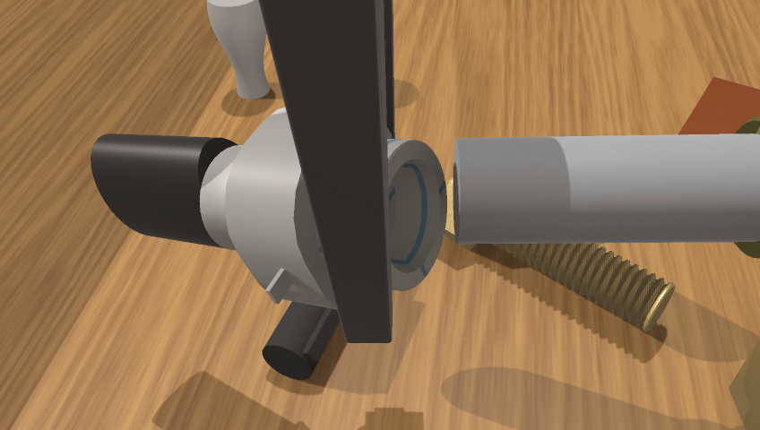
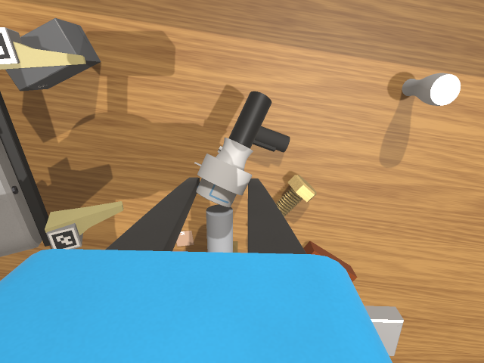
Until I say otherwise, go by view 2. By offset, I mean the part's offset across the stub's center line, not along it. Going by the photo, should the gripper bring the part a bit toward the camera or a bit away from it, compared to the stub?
A bit toward the camera, 2.1 mm.
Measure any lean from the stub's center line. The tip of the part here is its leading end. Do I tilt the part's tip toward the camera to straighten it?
No.
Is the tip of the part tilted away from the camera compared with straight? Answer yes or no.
no
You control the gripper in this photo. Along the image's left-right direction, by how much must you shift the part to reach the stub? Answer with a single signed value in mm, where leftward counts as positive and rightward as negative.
-4.0 mm
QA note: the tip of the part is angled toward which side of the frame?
Left
